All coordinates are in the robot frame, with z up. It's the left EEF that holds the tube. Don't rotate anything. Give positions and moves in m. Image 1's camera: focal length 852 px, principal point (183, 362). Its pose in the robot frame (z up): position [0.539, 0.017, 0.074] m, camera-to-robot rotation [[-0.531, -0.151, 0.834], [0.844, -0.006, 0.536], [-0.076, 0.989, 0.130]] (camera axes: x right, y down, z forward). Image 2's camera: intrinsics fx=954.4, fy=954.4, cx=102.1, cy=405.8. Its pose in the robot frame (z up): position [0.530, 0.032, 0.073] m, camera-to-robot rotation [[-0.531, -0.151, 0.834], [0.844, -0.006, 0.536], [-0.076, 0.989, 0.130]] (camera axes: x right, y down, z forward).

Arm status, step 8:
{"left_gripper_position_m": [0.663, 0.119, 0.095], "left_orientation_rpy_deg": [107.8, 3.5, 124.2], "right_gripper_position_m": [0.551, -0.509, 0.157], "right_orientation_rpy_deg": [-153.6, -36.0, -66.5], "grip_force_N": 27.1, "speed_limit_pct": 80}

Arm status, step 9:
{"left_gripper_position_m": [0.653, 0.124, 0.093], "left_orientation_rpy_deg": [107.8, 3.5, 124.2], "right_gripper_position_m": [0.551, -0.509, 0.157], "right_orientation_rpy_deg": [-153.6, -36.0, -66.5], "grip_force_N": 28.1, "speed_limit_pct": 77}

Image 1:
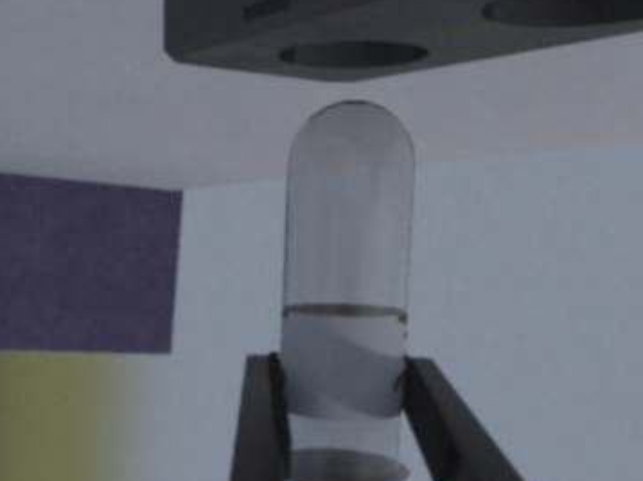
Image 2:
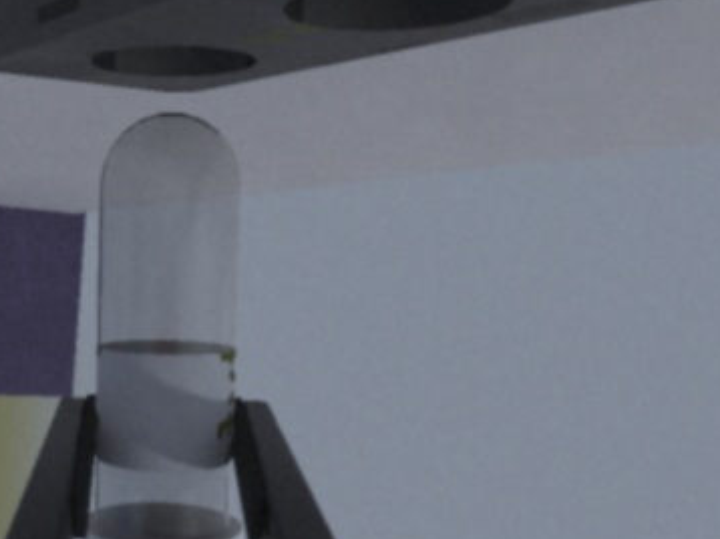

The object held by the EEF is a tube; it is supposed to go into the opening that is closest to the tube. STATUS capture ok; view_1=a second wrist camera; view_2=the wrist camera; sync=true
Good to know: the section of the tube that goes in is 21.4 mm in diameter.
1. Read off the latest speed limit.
77%
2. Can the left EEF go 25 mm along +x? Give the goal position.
[0.678, 0.124, 0.093]
